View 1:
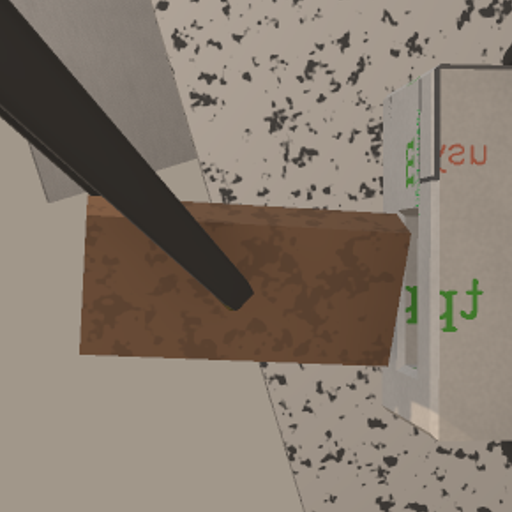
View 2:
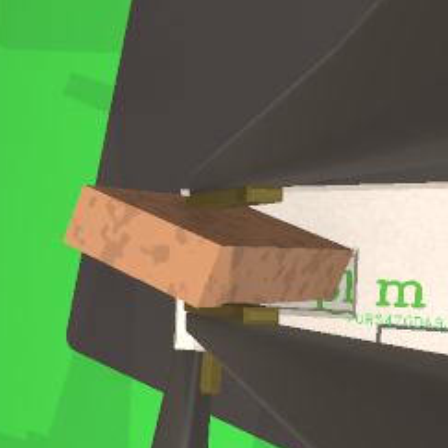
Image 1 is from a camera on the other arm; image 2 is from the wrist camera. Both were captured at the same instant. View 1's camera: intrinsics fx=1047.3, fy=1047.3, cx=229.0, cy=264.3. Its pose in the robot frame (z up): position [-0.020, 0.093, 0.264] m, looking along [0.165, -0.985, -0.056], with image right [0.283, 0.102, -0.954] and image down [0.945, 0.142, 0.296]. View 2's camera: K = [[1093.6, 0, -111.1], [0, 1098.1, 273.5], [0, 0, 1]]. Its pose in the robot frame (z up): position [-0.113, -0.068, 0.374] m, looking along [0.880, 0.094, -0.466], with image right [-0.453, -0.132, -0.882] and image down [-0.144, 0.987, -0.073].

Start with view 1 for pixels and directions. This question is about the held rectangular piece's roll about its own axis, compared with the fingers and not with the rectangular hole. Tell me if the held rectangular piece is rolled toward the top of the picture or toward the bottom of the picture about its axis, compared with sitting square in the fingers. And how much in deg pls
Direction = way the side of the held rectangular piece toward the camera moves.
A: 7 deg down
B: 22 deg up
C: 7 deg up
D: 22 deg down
D
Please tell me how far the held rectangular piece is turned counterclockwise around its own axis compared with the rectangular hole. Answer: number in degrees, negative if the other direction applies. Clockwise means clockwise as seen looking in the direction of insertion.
-22
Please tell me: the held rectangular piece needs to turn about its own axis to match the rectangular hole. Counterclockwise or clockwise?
Counterclockwise
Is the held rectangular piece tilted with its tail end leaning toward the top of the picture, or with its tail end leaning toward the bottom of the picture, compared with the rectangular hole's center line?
Up
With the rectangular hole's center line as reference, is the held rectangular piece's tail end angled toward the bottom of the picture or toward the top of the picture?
Up
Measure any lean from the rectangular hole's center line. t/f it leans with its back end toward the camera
true
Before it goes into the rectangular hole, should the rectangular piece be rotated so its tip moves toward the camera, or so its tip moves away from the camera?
It should be rotated so its tip moves toward the camera.
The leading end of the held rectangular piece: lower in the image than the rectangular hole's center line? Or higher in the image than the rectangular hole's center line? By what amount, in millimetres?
0.2 mm higher
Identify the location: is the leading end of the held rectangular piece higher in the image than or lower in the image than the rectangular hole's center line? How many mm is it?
0.2 mm higher
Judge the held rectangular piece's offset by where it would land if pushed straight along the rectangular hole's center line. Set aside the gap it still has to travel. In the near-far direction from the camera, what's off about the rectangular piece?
It's too far from the camera.
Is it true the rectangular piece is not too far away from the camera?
No
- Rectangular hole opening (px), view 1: [407, 291]
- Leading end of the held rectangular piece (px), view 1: [392, 290]
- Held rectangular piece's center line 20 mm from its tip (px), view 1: [265, 284]
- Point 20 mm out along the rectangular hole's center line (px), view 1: [275, 292]
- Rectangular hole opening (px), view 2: [281, 280]
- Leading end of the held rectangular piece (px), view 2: [281, 248]
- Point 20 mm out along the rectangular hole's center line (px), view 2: [223, 277]
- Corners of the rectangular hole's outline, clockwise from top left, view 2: [219, 251], [352, 253], [349, 312], [217, 305]
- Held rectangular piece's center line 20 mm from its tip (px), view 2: [228, 246]
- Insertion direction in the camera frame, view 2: [0.71, 0.03, 0.71]
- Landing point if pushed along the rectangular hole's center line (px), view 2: [283, 248]
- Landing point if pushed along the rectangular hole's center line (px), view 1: [397, 290]
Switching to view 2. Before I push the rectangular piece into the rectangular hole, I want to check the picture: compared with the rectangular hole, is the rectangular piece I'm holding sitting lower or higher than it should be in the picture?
higher
